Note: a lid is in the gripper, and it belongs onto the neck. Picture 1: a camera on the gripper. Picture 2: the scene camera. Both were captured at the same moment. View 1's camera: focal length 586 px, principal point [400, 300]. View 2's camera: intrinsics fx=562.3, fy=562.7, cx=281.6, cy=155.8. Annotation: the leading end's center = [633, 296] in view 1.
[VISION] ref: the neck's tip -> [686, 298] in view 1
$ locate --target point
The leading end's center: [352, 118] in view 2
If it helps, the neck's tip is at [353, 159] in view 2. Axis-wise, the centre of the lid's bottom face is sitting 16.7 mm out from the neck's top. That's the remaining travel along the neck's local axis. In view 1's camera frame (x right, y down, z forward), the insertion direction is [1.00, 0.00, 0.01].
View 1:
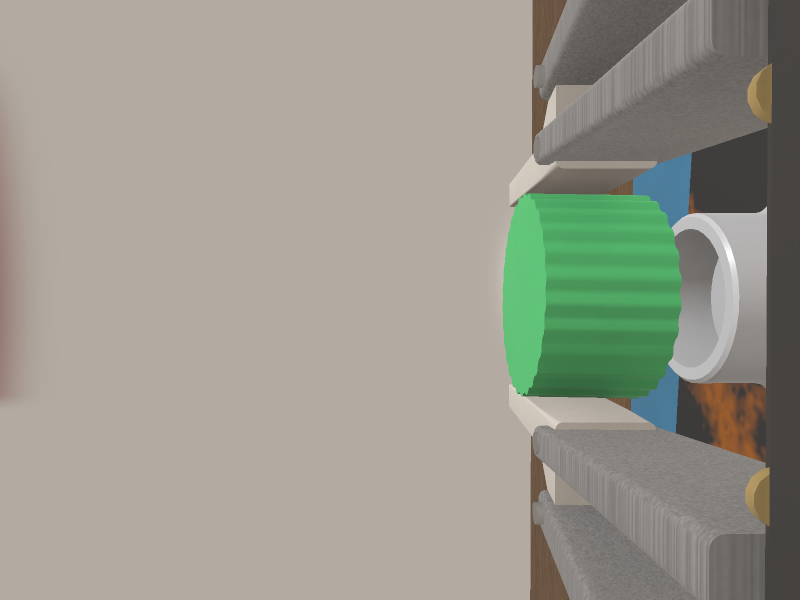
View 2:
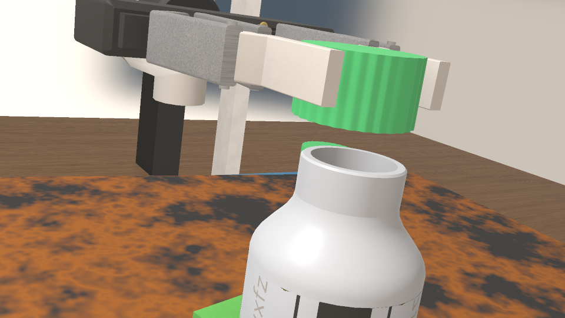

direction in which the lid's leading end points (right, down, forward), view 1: [1.00, 0.02, 0.01]
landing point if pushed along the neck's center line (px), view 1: [696, 296]
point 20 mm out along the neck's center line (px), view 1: [613, 298]
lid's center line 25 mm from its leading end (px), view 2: [361, 60]
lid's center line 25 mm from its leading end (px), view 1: [538, 295]
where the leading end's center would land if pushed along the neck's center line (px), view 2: [345, 156]
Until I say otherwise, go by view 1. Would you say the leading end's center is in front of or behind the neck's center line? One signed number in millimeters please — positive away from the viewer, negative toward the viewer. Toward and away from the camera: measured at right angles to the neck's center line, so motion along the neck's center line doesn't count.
-5
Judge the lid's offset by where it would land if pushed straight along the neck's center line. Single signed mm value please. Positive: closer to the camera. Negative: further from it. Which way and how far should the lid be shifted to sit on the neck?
-5
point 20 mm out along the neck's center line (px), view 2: [362, 113]
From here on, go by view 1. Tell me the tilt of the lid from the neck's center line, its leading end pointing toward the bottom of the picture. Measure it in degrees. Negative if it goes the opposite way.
1.2
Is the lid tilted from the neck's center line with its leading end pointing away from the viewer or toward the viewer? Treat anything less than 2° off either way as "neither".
neither
